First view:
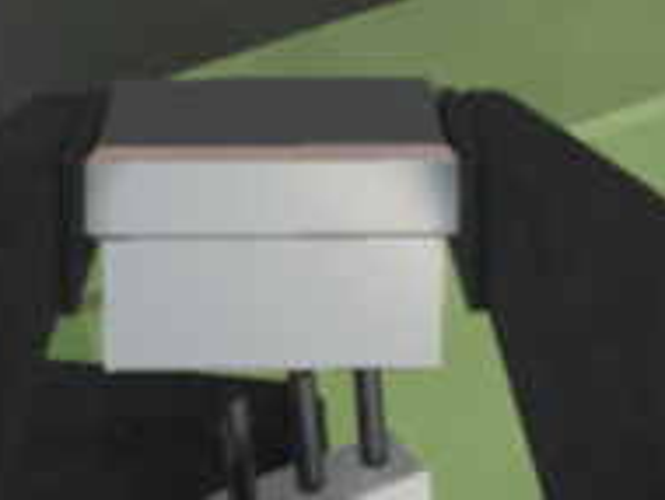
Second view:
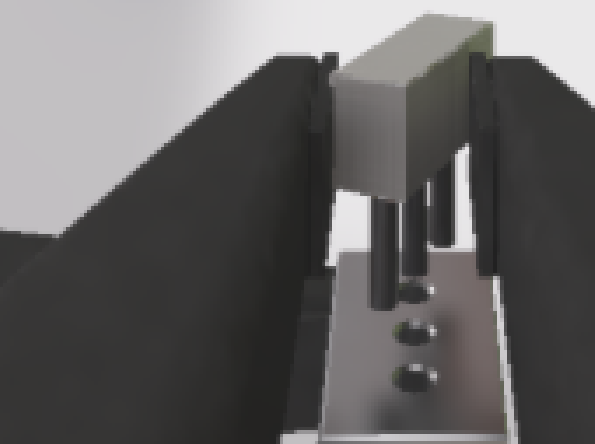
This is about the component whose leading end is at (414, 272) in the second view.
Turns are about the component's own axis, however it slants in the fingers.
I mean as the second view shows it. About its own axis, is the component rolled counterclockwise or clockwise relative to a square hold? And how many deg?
Clockwise, 25°

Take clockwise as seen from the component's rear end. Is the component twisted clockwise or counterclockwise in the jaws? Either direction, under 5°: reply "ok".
Clockwise

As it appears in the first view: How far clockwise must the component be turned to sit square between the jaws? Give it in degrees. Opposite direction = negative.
25
